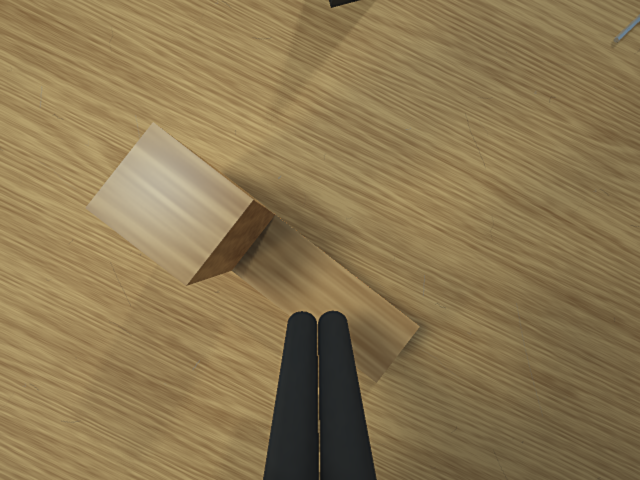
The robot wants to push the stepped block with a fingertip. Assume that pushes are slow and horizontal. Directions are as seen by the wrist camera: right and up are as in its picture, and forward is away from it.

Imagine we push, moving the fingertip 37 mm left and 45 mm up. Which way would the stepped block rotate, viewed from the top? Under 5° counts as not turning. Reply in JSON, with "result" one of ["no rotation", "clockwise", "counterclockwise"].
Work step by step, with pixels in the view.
The push goes from (317, 330) to (228, 223).
In the view, it goes mostly up.
The center of mass is at (252, 245). Projected to the push's height, it's at (243, 245).
The push's line passes through the center of mass.
Pushing up, through the center of mass, slides it with almost no turn.
Answer: {"result": "no rotation"}
